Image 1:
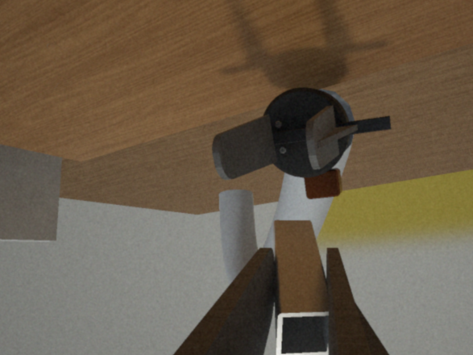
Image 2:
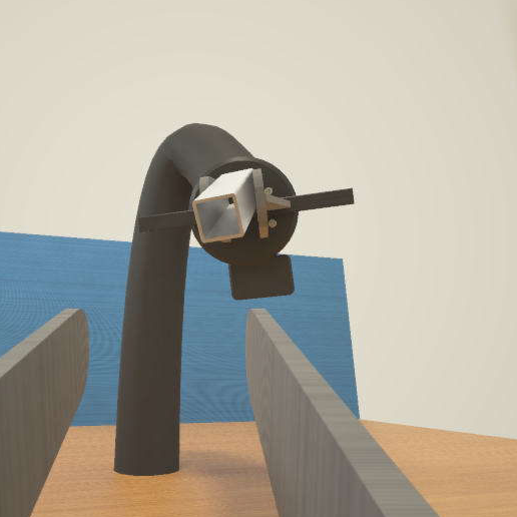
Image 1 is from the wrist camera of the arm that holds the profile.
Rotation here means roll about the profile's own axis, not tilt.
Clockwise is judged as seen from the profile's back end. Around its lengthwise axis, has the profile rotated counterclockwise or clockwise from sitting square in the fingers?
Clockwise
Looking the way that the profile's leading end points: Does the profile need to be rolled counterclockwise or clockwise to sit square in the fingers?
Counterclockwise
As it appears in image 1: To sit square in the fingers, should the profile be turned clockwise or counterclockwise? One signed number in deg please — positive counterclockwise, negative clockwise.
4
